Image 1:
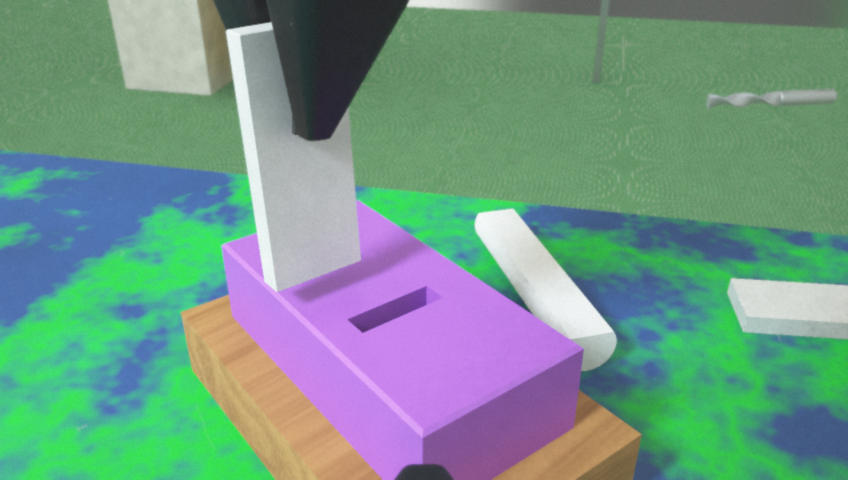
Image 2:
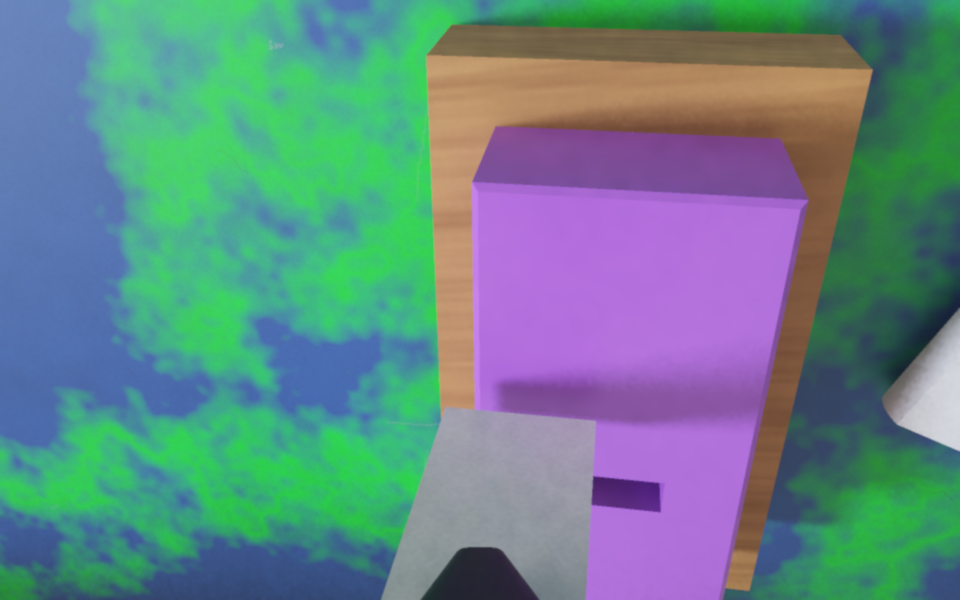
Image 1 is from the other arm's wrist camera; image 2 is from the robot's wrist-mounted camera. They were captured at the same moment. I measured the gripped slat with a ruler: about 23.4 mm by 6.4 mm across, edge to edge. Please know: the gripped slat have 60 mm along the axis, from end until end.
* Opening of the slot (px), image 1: [396, 308]
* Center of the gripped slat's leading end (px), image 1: [313, 271]
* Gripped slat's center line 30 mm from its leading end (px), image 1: [300, 156]
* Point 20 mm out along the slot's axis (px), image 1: [394, 236]
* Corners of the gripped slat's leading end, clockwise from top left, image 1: [264, 282], [347, 251], [361, 261], [277, 292]
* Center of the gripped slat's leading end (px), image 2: [519, 429]
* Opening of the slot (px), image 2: [592, 490]
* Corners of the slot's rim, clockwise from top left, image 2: [524, 469], [665, 483], [660, 512], [523, 497]
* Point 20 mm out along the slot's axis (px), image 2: [587, 583]
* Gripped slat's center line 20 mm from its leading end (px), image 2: [502, 518]
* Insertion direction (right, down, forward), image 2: [0.16, -0.51, 0.85]
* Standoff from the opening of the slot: 6 mm
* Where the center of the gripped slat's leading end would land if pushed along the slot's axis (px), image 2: [524, 404]
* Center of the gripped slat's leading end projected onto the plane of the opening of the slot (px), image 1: [315, 293]
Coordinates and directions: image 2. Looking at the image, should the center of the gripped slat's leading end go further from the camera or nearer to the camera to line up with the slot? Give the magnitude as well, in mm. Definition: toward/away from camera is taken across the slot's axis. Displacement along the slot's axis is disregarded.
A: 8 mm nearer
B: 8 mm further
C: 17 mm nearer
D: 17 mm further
D
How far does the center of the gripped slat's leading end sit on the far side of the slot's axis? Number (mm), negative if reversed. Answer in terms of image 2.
-17
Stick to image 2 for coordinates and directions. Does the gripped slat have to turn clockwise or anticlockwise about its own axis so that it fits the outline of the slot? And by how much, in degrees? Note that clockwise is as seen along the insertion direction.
0.0°
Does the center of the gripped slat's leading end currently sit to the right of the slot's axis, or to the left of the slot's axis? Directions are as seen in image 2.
Left
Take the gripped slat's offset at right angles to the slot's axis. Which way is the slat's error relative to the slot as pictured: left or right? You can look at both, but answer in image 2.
Left
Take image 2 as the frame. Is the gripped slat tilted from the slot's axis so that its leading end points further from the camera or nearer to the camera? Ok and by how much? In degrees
Further, 3.0°
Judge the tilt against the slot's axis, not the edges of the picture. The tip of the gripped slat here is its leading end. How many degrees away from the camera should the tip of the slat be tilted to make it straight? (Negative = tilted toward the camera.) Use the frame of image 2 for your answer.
-3.0°
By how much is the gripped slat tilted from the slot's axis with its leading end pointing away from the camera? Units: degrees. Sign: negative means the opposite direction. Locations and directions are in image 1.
-2.5
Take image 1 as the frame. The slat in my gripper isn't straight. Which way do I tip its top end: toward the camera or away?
Toward the camera.
